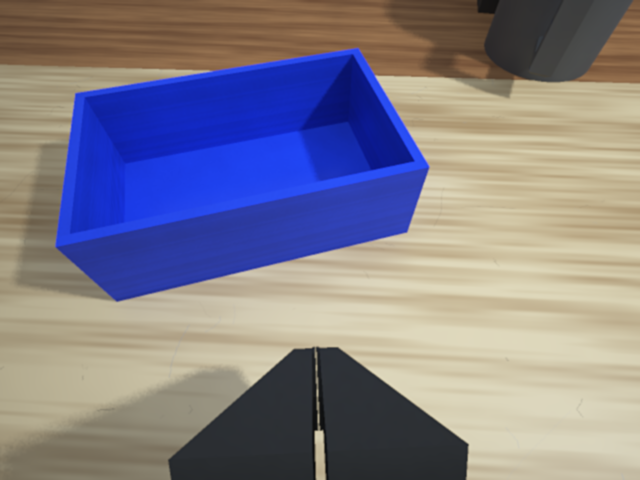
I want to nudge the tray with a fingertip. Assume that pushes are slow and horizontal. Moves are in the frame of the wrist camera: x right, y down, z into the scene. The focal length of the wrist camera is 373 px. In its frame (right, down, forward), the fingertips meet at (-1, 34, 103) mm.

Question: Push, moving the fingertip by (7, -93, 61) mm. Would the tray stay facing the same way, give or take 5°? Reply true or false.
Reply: false
